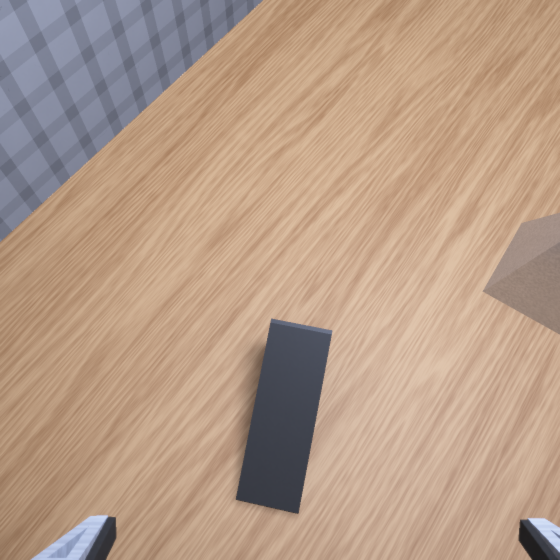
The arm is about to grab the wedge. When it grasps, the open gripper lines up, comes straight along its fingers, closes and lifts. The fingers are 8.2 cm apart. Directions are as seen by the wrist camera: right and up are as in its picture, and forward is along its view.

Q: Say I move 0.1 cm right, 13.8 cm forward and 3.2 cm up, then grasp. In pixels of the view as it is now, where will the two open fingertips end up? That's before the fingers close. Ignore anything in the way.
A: (209, 320) and (387, 321)

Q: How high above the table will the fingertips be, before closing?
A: 2.9 cm

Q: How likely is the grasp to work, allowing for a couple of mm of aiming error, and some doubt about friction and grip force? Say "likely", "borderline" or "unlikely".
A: borderline
